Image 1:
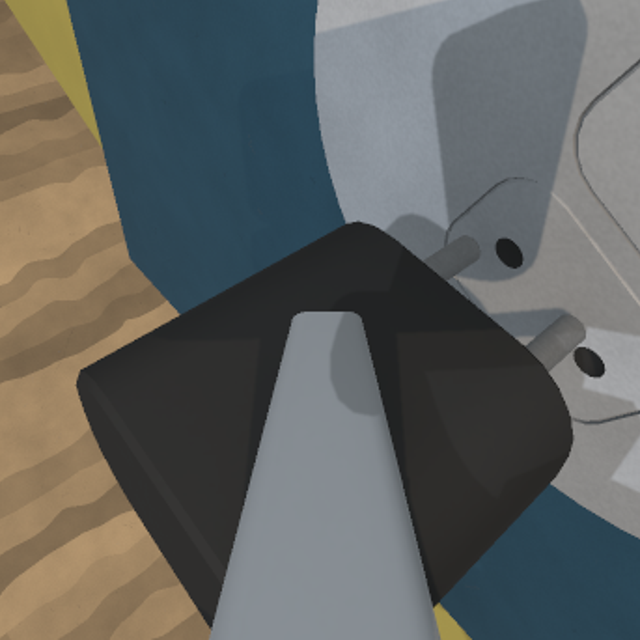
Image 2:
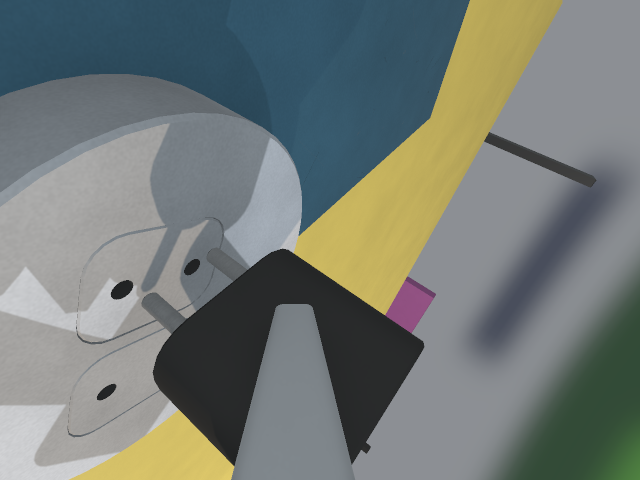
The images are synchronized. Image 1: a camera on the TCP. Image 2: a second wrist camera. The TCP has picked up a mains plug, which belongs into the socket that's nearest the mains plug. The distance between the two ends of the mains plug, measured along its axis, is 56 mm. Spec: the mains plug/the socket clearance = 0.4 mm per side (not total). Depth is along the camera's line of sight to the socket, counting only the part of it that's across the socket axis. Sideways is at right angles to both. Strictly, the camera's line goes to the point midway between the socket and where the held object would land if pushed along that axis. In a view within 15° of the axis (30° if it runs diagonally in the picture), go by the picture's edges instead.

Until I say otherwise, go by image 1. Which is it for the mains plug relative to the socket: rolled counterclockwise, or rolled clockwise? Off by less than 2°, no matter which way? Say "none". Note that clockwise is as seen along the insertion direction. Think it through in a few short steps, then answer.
Across its leading end, its midline runs from [461, 238] to [586, 336]
Matched to the socket, that would run from [472, 219] to [569, 351]
So it's rolled about 25° counterclockwise
Answer: counterclockwise
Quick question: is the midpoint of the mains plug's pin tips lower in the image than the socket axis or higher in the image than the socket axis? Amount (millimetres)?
4.9 mm higher
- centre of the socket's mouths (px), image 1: [548, 306]
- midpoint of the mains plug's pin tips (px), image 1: [520, 284]
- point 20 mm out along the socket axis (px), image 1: [456, 382]
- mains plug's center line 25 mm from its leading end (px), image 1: [397, 377]
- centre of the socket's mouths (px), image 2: [160, 277]
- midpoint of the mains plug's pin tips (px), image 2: [182, 274]
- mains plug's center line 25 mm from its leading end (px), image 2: [254, 334]
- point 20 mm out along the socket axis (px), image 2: [218, 326]
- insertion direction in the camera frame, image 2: [-0.79, -0.51, 0.35]
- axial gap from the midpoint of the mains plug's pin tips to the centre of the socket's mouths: 1.7 mm
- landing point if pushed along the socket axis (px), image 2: [177, 271]
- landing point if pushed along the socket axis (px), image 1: [527, 279]
